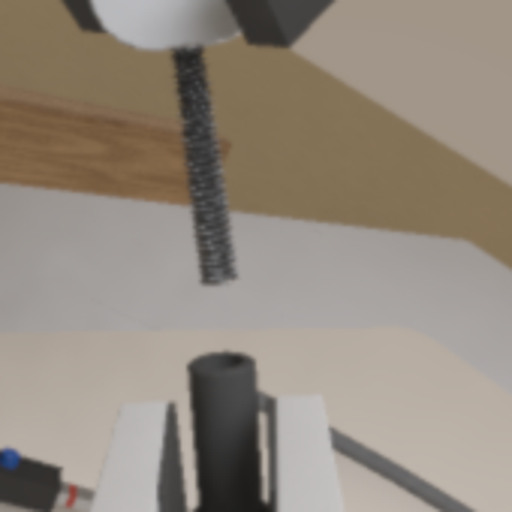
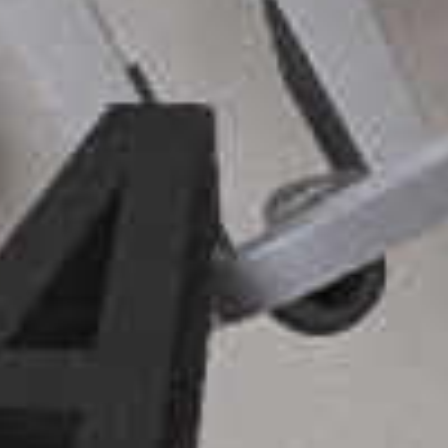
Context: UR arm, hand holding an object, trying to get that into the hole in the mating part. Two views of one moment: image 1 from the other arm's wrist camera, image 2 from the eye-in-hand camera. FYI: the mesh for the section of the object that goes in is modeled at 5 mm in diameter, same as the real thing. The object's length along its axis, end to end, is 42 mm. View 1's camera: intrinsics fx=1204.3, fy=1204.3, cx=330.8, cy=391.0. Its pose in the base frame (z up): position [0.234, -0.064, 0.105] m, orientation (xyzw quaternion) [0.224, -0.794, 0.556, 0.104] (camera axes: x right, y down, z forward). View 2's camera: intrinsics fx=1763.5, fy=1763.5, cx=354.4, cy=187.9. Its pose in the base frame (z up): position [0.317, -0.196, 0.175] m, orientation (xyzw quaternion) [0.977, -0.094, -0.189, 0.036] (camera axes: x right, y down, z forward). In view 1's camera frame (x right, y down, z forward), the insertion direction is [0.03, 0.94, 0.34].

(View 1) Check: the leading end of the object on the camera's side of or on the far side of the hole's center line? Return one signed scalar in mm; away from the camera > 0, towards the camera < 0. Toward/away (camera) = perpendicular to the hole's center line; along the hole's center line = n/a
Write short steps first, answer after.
Tip at (220, 282), hole at (221, 361)
Gap along the axis ≈ 11.9 mm
Pushed straight in, it lands at (226, 374)
Its miss has a component of 13.1 px towards the camera
Scale that way ≈ 2.51 px/mm
Offset = 13.1 / 2.51 = 5.2 mm
=> -5.2

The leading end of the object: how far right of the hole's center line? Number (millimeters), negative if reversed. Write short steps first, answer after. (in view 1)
Tip at (220, 282), hole at (221, 361)
Gap along the axis ≈ 11.9 mm
Pushed straight in, it lands at (226, 374)
Its miss has a component of 3.9 px right
Scale that way ≈ 7.84 px/mm
Offset = 3.9 / 7.84 = 0.5 mm
=> 0.5

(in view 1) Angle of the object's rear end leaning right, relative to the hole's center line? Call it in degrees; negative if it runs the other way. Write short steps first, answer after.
Tip at (220, 282)
30 mm back along its center line: (184, 28)
If it were straight, that would be at (203, 27)
The difference has a component of 19.0 px left
At about 8.75 px/mm, that's 19.0 / 8.75 = 2.2 mm
Its rear end leans asin(2.2 / 30) = 4° that way, so its tip points right
=> -4

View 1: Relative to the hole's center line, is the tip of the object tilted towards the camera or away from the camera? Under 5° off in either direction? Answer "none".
none
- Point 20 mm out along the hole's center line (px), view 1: (211, 209)
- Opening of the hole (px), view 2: (330, 272)
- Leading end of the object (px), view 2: (295, 215)
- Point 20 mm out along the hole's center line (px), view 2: (345, 274)
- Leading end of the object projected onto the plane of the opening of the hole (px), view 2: (291, 219)

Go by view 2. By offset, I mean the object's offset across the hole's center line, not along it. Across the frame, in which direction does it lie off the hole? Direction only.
left
